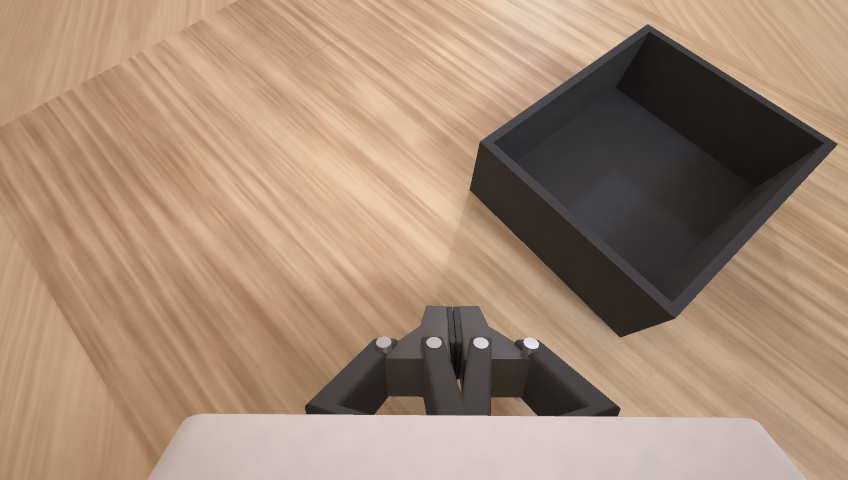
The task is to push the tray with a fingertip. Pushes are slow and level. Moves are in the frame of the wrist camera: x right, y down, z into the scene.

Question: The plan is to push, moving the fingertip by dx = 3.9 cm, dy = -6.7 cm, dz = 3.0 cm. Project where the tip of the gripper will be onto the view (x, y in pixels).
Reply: (534, 158)

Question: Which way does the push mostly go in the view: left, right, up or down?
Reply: up

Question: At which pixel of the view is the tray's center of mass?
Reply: (628, 176)

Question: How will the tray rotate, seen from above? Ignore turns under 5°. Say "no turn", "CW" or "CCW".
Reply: CW

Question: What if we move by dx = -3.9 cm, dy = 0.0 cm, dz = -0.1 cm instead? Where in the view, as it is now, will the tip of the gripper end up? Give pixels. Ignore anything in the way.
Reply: (344, 325)

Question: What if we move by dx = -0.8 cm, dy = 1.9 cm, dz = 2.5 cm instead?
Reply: (428, 354)

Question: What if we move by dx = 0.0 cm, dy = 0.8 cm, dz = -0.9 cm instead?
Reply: (454, 352)

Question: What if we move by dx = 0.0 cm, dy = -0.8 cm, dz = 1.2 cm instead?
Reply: (449, 297)

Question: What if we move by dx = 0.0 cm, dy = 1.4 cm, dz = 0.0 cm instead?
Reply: (451, 362)
